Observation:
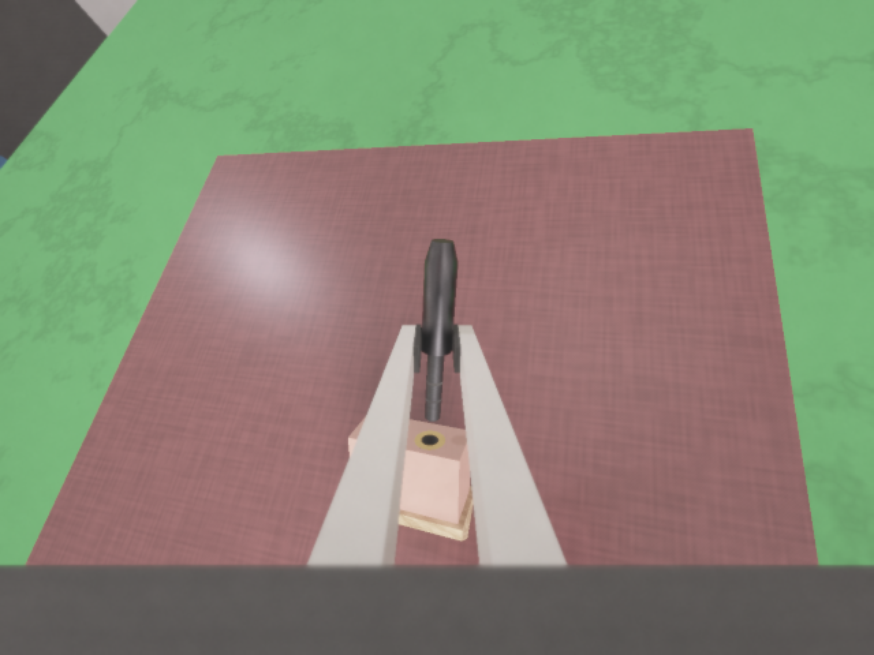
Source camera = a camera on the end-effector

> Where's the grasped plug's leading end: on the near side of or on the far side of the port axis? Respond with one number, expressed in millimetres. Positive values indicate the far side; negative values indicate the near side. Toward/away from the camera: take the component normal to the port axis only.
0.6

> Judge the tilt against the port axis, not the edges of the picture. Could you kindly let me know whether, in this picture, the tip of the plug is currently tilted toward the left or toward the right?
The tip is tilted toward the left.

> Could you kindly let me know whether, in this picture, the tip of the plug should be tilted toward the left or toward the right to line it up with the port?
The tip should be tilted toward the right.

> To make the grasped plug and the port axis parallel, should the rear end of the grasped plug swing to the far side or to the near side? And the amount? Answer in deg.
0°

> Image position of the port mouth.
(429,440)

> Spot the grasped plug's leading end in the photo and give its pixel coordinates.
(432,418)

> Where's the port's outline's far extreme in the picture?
(429,434)

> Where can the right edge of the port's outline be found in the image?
(438,439)

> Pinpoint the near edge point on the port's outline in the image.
(429,445)

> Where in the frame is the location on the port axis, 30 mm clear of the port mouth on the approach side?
(429,373)

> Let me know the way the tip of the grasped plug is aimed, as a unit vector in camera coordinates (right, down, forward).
[-0.05, 0.93, 0.37]

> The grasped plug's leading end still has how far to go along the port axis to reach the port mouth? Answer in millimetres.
9.8 mm

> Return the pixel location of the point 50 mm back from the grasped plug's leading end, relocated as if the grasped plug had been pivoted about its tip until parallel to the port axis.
(431,297)

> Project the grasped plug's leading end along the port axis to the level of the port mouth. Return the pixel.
(432,439)

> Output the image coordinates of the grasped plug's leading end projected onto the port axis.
(429,419)
